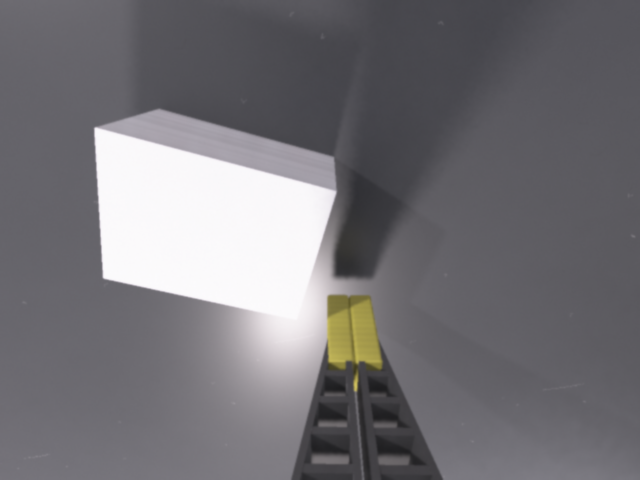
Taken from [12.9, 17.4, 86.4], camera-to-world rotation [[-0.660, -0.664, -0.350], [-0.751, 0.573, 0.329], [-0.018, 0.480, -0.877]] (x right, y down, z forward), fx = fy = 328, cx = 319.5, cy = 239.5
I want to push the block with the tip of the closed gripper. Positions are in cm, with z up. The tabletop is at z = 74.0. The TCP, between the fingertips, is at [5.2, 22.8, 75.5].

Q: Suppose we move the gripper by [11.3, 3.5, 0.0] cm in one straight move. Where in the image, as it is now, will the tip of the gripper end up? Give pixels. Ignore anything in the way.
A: [62, 165]

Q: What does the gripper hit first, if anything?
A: The block

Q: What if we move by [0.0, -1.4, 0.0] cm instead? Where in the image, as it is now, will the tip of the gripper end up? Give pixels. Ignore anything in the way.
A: [374, 291]

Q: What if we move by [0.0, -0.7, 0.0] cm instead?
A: [361, 299]

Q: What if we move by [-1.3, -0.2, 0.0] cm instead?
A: [371, 323]

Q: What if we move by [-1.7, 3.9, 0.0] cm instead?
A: [308, 370]

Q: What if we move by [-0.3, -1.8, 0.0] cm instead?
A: [387, 291]
